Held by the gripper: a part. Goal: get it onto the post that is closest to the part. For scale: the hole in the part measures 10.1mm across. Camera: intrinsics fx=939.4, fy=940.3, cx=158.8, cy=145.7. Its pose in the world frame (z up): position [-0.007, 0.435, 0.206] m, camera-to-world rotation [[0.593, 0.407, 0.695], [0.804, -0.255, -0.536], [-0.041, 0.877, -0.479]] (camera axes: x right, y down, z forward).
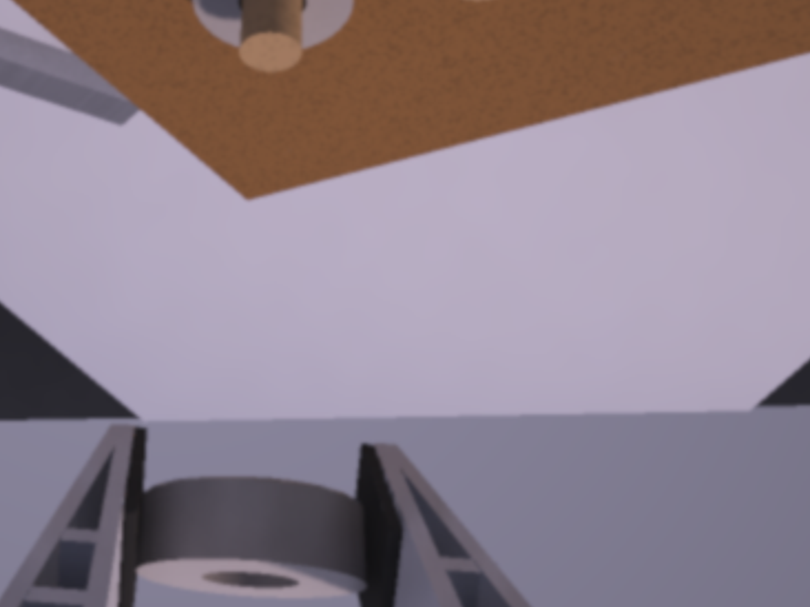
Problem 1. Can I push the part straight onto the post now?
Yes. It's lined up and straight, so push it straight on.

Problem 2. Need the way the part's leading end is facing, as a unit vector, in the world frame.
[0.07, -0.02, -1.00]

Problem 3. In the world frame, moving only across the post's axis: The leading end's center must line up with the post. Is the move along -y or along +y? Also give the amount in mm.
0.2 mm +y

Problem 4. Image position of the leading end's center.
(251, 502)

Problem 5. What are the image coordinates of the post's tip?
(270, 52)

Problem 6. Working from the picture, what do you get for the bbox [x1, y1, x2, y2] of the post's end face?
[239, 32, 301, 71]

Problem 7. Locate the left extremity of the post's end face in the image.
(239, 51)

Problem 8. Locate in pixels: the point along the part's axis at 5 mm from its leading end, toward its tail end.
(250, 552)

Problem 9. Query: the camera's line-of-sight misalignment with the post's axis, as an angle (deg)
51

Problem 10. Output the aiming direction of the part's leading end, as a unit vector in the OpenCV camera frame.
[0.07, -0.84, 0.54]

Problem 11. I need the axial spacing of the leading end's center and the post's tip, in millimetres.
61.8

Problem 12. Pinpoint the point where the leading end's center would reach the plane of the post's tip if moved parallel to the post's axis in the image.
(269, 53)

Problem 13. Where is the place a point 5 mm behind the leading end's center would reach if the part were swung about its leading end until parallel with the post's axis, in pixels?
(249, 552)

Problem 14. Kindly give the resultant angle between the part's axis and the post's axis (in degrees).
1
